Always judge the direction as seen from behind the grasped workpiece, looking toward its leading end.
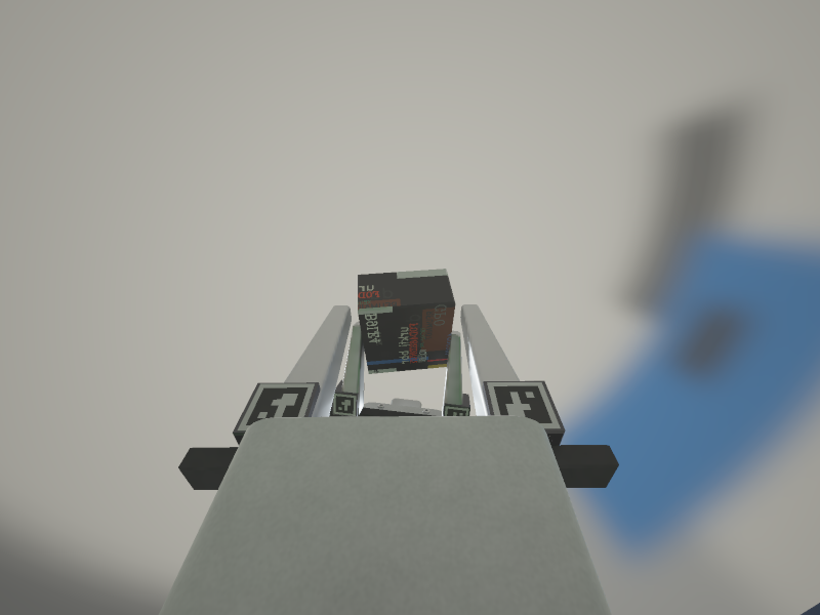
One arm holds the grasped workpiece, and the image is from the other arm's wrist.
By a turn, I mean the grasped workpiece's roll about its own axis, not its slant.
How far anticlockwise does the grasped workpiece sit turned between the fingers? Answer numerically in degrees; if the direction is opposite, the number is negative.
-13
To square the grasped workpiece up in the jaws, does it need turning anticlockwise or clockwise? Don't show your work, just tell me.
Anticlockwise
